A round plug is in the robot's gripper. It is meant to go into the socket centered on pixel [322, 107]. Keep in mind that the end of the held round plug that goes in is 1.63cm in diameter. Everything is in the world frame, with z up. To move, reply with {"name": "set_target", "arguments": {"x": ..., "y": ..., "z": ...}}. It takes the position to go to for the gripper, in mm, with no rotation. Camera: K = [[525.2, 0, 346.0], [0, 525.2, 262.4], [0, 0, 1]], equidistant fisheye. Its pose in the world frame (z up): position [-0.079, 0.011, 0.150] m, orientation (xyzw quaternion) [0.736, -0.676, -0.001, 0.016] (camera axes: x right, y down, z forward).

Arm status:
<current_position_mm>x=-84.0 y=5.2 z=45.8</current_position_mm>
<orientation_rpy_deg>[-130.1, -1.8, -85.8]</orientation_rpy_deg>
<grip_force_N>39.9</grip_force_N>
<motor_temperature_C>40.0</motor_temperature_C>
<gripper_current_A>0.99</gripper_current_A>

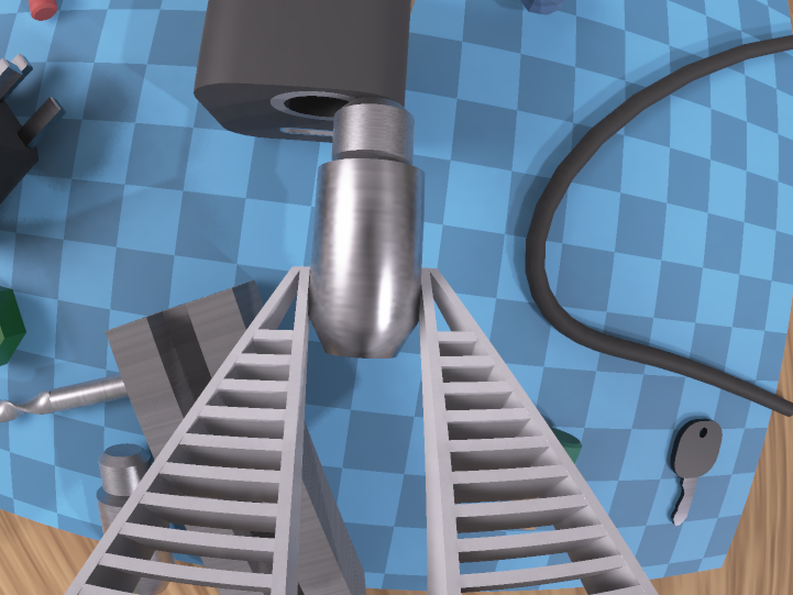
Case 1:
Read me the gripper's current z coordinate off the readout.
45.8 mm
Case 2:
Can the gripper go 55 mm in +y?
{"name": "set_target", "arguments": {"x": -84.0, "y": 60.2, "z": 45.8}}
